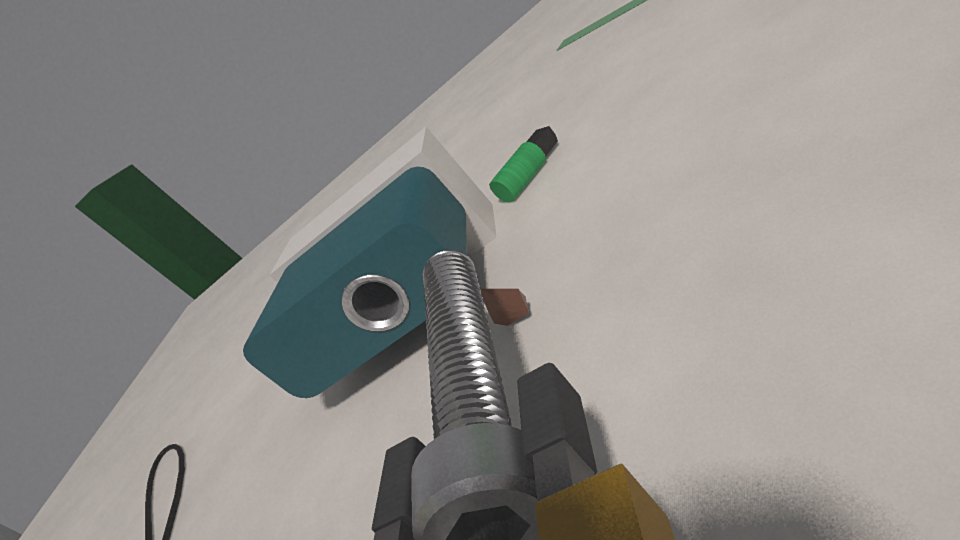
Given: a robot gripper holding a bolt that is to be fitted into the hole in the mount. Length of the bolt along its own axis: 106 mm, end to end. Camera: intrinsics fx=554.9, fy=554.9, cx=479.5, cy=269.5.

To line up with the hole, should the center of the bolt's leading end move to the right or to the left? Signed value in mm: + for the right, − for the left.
-27.2
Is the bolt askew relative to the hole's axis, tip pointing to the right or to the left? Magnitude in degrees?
Left, 5 deg
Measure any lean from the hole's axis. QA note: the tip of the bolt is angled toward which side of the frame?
Left
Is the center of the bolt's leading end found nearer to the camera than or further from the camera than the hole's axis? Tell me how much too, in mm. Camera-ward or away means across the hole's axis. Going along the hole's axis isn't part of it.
Nearer, 35.6 mm
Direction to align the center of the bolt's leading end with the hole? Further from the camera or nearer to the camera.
Further
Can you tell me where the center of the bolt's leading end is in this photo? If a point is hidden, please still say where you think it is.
(449, 272)
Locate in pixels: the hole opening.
(375, 304)
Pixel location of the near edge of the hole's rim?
(377, 284)
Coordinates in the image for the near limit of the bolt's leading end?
(453, 250)
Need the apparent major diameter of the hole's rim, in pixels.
48 px
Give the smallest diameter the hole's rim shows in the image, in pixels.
39 px
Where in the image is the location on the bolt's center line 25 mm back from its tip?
(455, 310)
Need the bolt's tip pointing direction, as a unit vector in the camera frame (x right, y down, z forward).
[-0.12, -0.51, 0.85]
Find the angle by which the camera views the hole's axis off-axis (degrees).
35 deg
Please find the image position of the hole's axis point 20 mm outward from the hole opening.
(368, 332)
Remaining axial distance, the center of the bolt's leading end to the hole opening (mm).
24.5 mm
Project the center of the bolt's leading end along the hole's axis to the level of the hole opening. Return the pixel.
(450, 241)
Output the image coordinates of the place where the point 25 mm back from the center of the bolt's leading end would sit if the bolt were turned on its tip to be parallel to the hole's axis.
(448, 310)
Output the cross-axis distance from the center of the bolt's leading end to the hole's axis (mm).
44.8 mm
